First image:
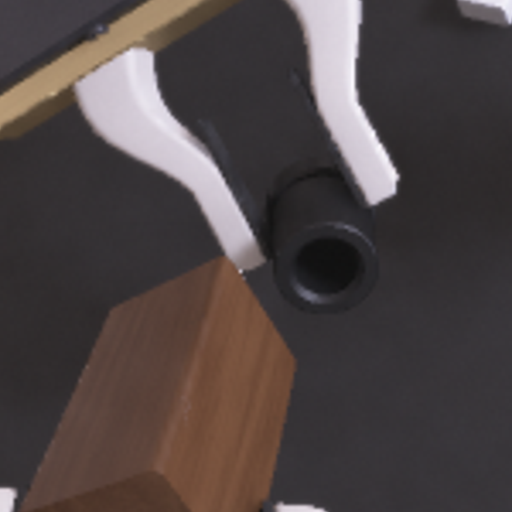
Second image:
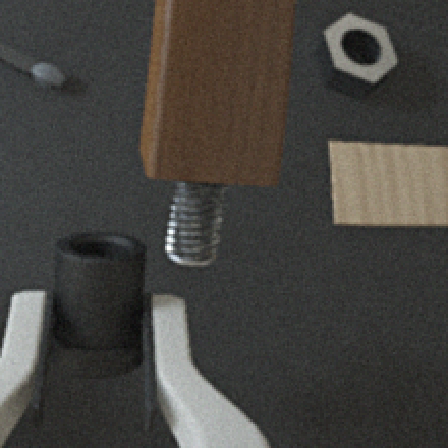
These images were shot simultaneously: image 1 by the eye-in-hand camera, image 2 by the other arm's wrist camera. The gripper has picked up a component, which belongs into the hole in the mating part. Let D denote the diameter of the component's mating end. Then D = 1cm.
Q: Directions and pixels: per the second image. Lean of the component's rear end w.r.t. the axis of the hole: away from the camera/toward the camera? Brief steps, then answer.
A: If it were straight, the component would be seen about 70° from end-on
It's seen about 66° from end-on
Its rear end leans 70 - 66 = 4° toward the camera, so its tip points away from the camera
So: toward
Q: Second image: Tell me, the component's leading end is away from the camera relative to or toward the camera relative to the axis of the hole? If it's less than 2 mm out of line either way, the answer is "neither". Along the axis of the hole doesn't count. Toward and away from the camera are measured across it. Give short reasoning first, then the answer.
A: The second image: tip at [190, 255], hole at [100, 245]
The first image: tip at [219, 284], hole at [326, 271]
Let g be the gap along the axis, d the offset away from the second image's camera, and s the offset to the right in the second image
s ≈ 18.1 mm
In the second image it looks -1.9 mm out along the axis: 0.95 g + 0.32 d - 0.03 s = -1.9
In the first image it looks 0.3 mm out along the axis: 0.51 g + 0.82 d + 0.27 s = 0.3
Solving: g = 0.6 mm, d = -6.0 mm
So: toward
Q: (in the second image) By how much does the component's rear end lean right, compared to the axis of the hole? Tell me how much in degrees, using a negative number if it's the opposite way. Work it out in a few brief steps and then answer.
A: Tip at [190, 255]
30 mm back along its center line: [211, 103]
If it were straight, that would be at [199, 100]
The difference has a component of 11.1 px right
At about 5.39 px/mm, that's 11.1 / 5.39 = 2.1 mm
Its rear end leans asin(2.1 / 30) = 4° that way, so its tip points left
So: 4
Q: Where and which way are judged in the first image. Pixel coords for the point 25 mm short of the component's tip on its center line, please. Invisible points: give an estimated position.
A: [195, 361]
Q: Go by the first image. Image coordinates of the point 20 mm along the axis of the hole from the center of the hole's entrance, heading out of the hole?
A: [333, 335]
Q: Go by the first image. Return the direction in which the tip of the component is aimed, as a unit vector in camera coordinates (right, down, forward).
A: [0.28, -0.32, 0.90]
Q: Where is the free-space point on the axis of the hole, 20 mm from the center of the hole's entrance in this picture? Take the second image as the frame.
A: [103, 149]
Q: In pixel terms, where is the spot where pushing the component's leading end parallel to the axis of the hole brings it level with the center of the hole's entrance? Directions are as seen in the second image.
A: [190, 258]
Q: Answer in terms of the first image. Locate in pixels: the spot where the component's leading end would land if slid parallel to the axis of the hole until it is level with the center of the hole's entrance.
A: [219, 282]
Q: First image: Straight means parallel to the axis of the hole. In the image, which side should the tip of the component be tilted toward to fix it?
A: Left
